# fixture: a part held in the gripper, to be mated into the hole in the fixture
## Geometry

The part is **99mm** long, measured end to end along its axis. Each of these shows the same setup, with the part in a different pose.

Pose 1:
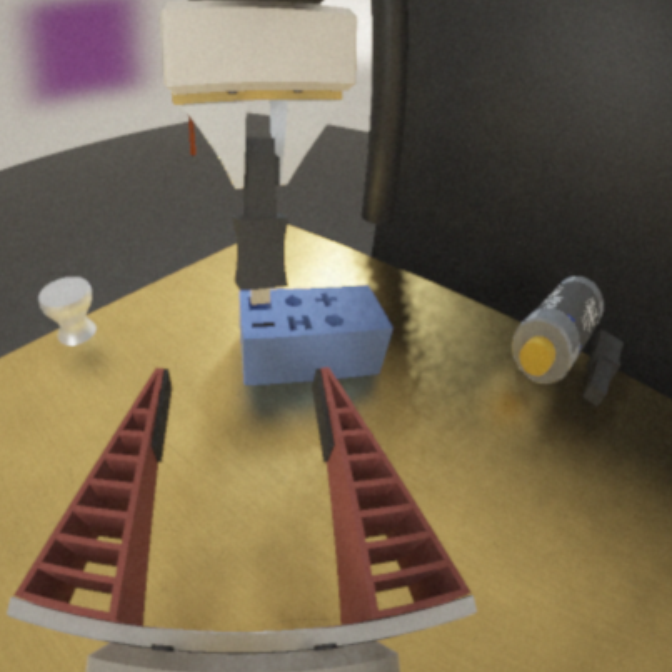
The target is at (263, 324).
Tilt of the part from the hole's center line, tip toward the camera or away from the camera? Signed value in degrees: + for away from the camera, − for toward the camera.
-15
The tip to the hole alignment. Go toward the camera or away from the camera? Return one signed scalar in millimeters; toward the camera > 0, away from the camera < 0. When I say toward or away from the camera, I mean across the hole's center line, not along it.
3.6
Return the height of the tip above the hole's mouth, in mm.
14.6 mm

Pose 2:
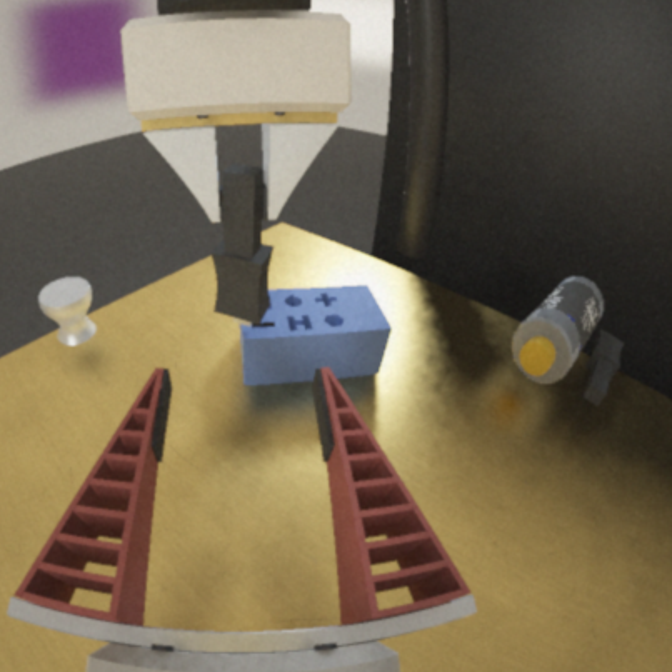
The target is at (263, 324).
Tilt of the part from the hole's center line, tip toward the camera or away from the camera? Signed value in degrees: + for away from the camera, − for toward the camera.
3
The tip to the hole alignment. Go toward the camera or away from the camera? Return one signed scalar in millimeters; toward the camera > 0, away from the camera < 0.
-2.2
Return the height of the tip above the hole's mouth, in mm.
3.1 mm

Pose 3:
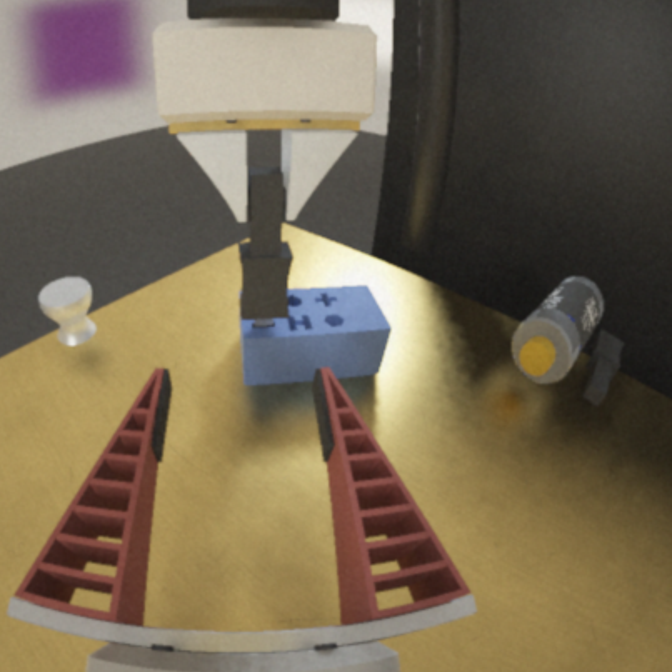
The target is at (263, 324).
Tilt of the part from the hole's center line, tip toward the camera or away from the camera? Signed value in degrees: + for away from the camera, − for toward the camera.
0
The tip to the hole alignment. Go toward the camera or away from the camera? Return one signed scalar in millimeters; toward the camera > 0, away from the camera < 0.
0.0
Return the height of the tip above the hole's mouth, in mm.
0.2 mm

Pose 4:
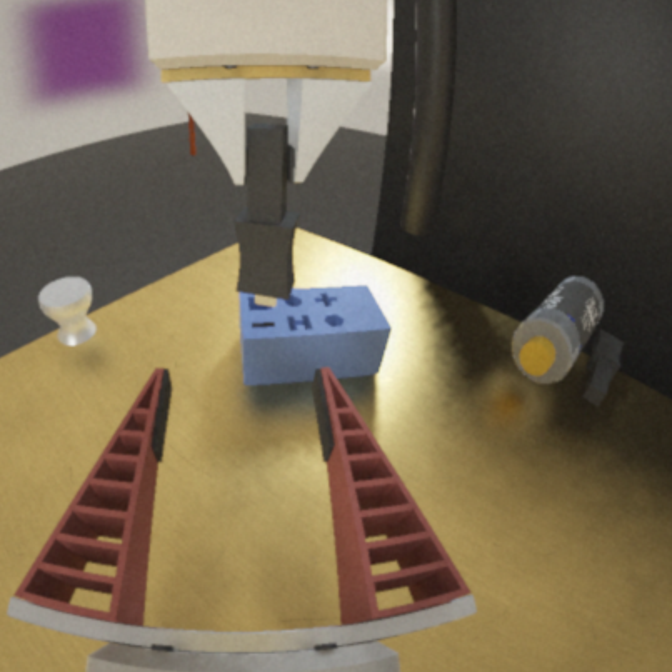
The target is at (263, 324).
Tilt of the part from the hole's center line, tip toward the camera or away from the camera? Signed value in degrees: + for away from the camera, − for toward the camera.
0
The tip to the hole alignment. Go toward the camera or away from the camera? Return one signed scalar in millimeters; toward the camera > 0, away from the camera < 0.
-12.5
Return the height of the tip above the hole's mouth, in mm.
25.4 mm

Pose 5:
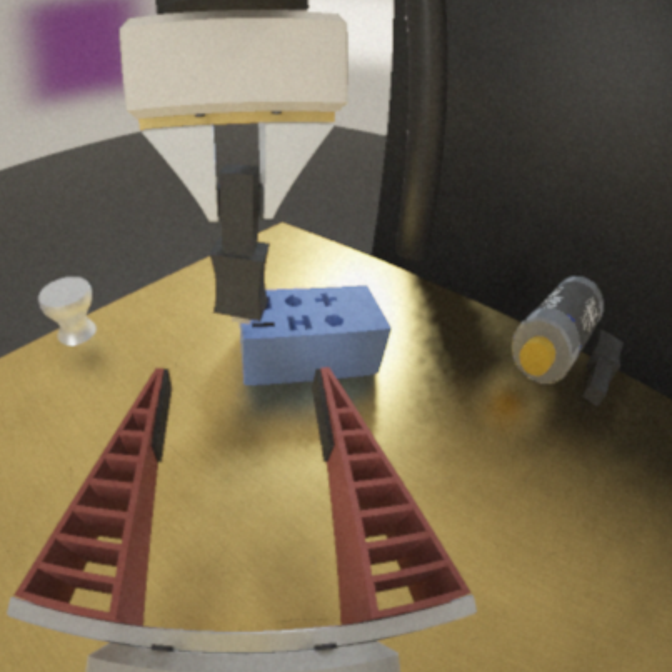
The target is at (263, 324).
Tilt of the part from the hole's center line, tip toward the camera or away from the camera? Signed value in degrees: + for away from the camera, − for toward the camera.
4
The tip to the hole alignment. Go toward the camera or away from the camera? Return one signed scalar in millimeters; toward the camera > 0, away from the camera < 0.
-1.3
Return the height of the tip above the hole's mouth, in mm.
3.4 mm

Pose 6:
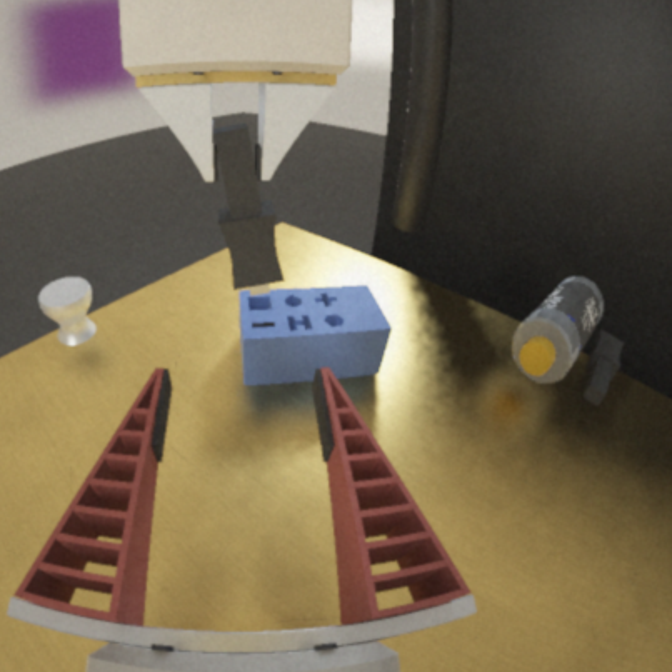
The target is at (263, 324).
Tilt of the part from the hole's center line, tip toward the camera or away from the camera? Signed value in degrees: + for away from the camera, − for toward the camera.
1
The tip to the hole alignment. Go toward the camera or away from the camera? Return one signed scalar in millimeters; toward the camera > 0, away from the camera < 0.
0.5
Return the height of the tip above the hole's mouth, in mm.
23.9 mm

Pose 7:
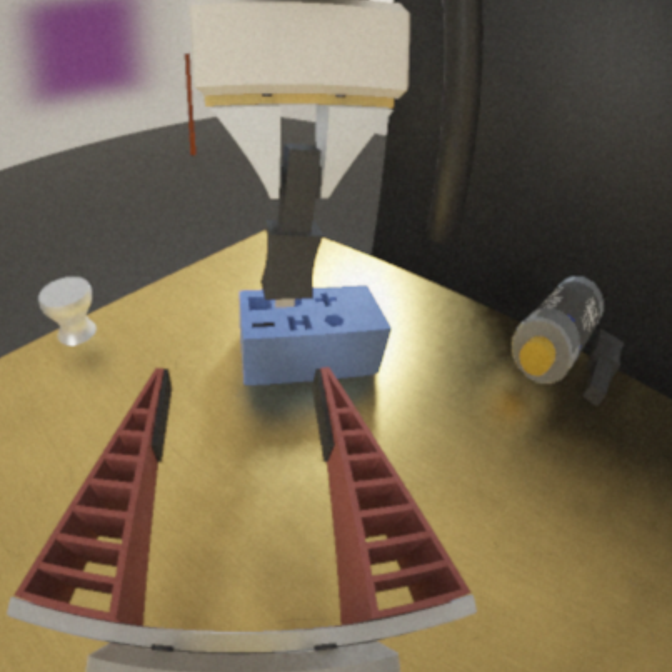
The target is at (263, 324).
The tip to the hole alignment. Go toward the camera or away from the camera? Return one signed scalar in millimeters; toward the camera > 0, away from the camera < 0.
4.1
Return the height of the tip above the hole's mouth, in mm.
12.2 mm

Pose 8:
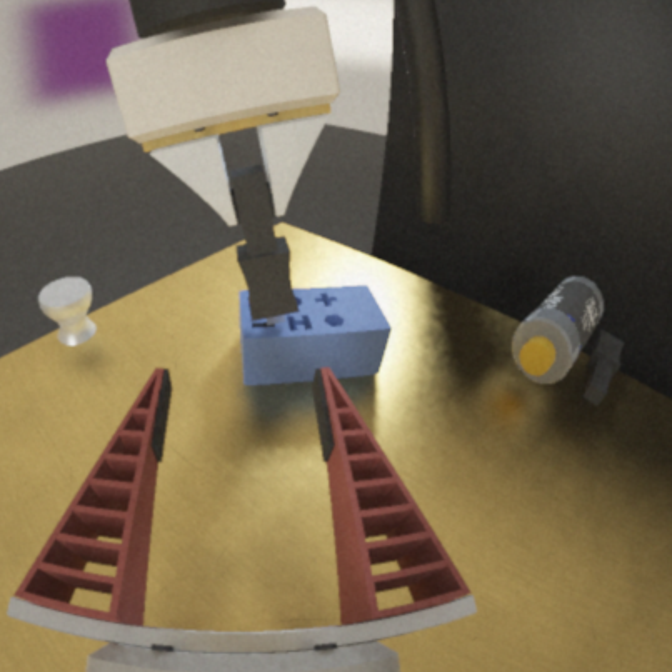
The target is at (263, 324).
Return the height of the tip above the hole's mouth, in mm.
1.7 mm
